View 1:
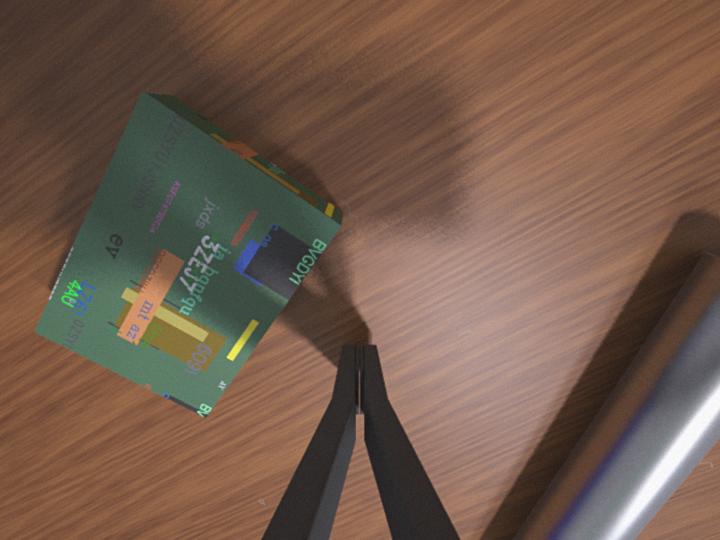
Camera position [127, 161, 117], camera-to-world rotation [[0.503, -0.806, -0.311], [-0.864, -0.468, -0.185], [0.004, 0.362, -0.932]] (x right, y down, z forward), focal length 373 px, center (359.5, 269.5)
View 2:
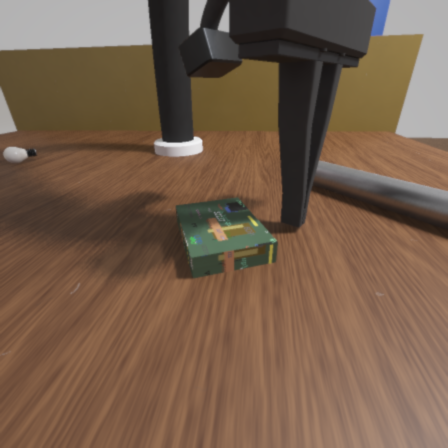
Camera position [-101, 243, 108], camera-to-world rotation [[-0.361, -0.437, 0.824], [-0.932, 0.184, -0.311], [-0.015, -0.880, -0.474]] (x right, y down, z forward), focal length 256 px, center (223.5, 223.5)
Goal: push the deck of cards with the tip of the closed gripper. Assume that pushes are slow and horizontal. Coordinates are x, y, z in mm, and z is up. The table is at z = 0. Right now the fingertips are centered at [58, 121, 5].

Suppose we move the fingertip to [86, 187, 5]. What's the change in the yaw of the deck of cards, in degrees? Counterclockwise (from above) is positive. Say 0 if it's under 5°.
44

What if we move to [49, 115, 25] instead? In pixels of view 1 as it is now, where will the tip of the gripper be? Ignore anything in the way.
[360, 429]
